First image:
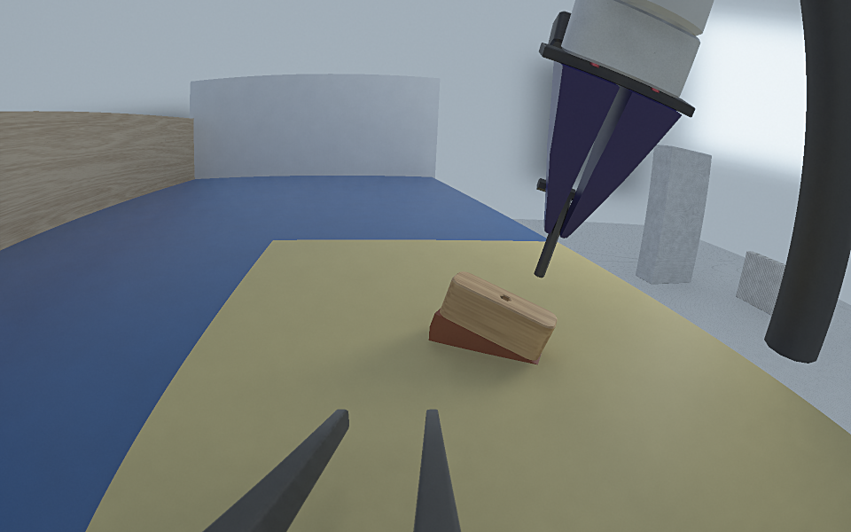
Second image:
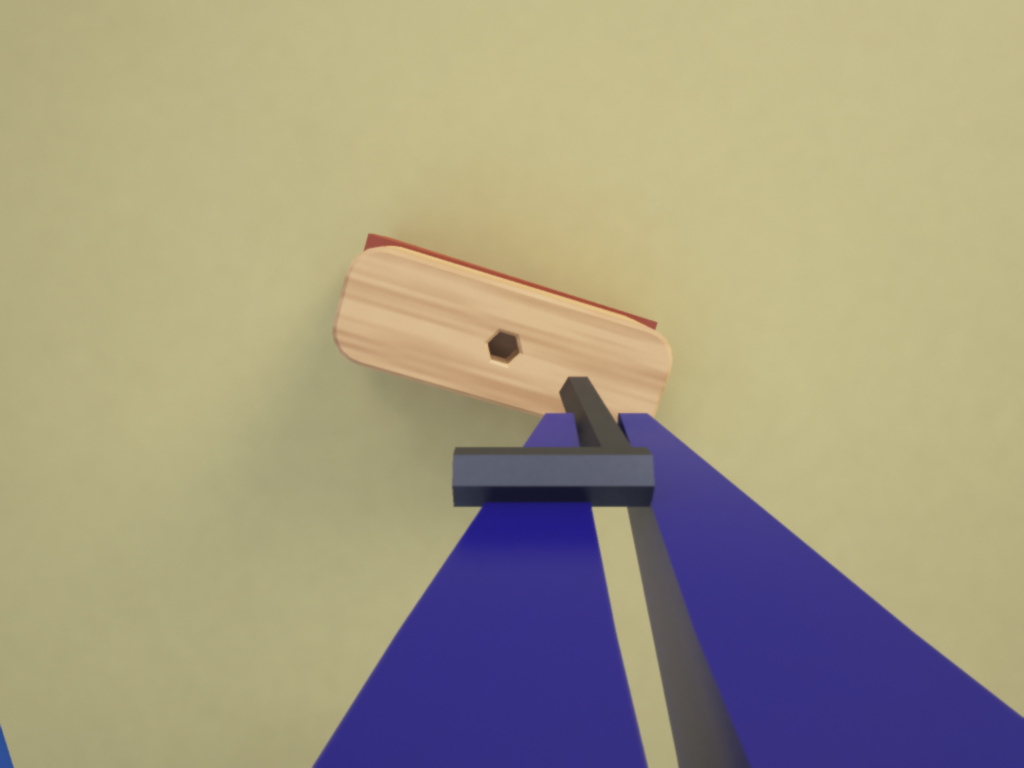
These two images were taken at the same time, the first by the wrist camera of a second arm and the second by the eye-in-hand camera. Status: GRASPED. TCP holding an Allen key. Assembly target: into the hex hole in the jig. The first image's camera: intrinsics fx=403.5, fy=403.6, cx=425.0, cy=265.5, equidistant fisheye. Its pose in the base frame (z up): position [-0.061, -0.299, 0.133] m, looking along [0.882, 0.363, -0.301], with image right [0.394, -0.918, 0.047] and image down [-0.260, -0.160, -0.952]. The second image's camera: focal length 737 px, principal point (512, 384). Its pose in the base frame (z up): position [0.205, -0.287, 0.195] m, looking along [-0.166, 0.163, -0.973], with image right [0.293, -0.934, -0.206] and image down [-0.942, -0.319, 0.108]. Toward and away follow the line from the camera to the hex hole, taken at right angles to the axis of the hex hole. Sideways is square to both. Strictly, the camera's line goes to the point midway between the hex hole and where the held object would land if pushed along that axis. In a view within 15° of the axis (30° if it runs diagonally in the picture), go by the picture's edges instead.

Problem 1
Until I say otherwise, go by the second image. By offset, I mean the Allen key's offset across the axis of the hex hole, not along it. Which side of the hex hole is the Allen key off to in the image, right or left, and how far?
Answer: Right, 13 mm

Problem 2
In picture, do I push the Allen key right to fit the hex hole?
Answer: No

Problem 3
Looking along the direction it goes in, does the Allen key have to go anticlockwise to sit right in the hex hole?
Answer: No

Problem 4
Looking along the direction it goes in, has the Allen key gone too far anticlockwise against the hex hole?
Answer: Yes

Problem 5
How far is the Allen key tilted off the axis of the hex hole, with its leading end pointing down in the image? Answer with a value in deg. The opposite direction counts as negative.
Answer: 1

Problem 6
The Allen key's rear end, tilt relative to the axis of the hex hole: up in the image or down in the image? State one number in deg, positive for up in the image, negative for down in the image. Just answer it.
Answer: 1

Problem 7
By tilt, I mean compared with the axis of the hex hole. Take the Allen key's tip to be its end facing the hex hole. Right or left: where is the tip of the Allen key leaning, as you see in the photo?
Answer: right

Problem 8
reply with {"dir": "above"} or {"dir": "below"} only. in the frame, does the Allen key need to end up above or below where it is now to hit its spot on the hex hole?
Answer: {"dir": "above"}

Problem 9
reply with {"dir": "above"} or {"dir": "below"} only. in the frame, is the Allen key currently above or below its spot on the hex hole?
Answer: {"dir": "below"}

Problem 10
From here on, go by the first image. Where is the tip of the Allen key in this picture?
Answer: (538, 275)

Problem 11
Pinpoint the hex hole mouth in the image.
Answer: (505, 297)

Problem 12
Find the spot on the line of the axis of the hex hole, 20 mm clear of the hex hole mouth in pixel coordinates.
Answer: (517, 271)

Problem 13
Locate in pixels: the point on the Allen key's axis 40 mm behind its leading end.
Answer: (560, 216)

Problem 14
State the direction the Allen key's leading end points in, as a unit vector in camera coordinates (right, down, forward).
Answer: [-0.24, 0.90, 0.37]

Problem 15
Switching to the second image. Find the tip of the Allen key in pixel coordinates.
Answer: (577, 391)

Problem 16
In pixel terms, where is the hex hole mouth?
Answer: (503, 348)

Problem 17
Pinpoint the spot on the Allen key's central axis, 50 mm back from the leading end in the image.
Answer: (612, 464)

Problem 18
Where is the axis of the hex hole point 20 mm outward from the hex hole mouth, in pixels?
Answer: (508, 363)

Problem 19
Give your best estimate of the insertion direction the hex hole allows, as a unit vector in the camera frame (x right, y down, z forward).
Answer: [-0.06, -0.19, 0.98]

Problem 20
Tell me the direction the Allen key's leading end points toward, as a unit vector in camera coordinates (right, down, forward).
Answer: [0.00, -0.17, 0.99]

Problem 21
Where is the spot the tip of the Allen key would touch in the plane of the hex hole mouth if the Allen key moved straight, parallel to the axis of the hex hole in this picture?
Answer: (561, 370)

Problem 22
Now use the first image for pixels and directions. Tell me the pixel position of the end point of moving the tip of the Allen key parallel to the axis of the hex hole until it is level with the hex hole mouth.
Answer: (524, 307)
